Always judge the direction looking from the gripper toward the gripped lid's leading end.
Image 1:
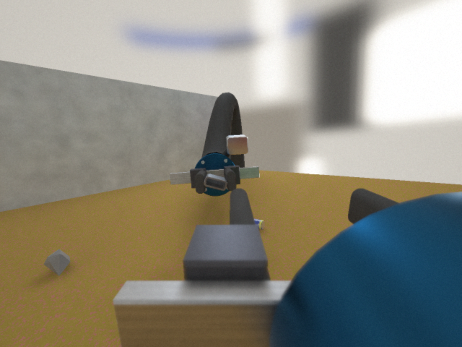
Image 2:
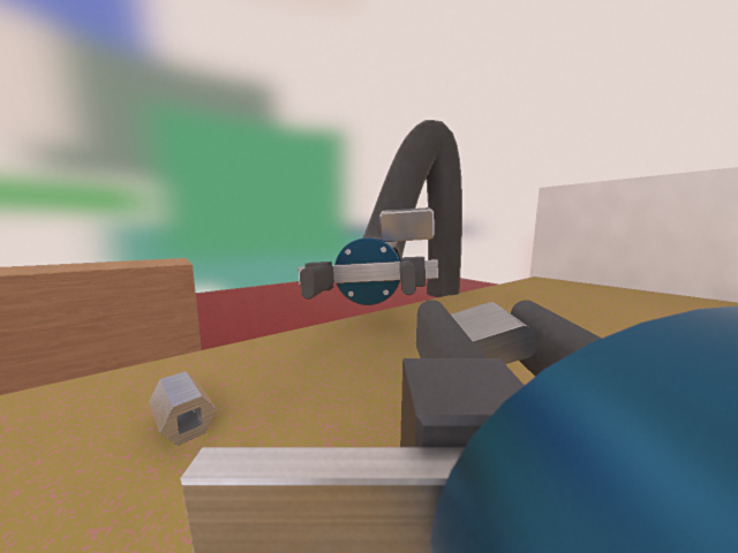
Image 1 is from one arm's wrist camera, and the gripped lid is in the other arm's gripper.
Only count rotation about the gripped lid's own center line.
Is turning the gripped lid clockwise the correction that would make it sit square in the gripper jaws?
yes
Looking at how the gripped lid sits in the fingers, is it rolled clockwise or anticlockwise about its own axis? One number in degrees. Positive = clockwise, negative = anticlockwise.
-19
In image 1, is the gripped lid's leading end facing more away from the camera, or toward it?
toward
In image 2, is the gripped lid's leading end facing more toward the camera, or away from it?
away
